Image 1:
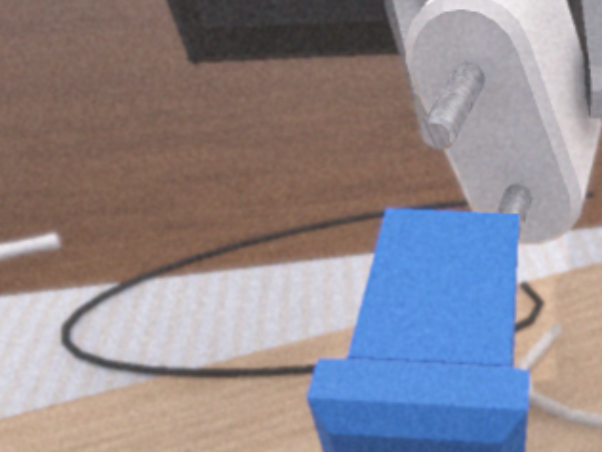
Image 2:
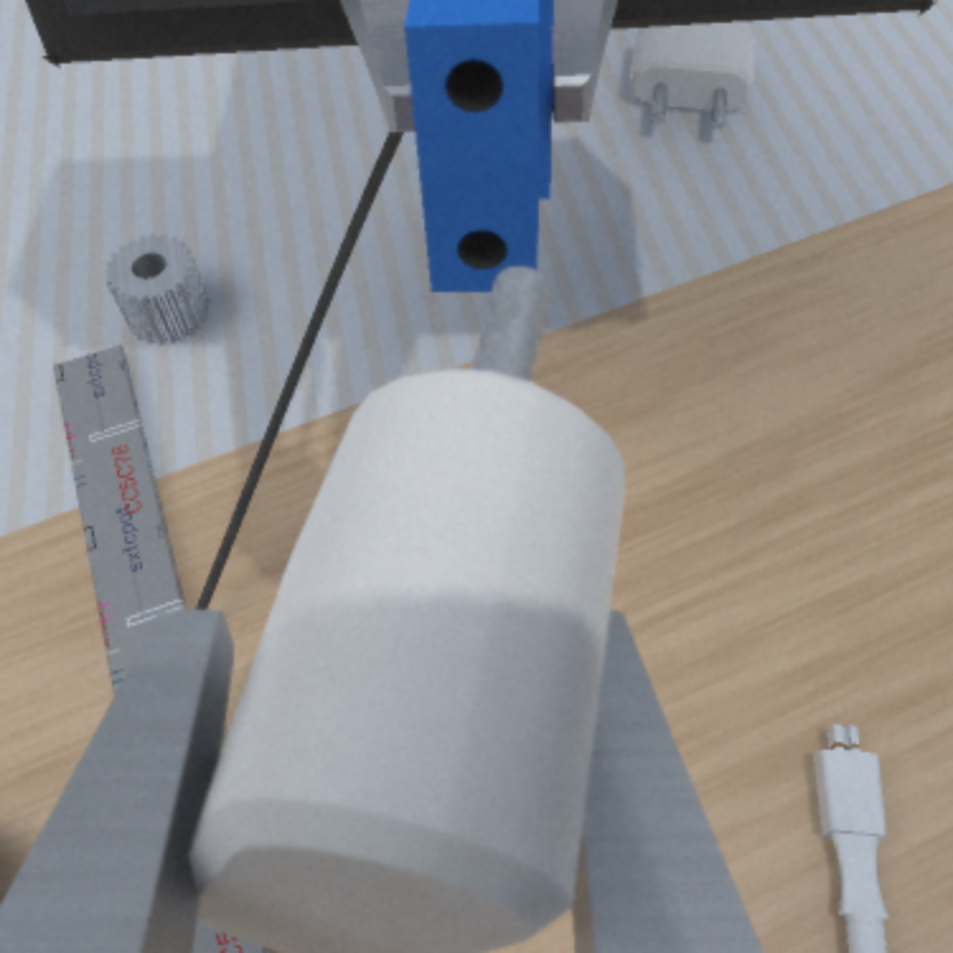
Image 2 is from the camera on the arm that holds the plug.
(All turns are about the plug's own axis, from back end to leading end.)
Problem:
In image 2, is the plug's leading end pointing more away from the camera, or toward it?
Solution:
away
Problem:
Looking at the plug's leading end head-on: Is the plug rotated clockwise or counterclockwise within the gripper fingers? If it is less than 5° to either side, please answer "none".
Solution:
counterclockwise
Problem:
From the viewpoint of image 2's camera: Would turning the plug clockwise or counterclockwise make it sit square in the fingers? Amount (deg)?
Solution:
19° counterclockwise
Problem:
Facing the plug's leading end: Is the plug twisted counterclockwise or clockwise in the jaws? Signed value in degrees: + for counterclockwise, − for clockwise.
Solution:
19
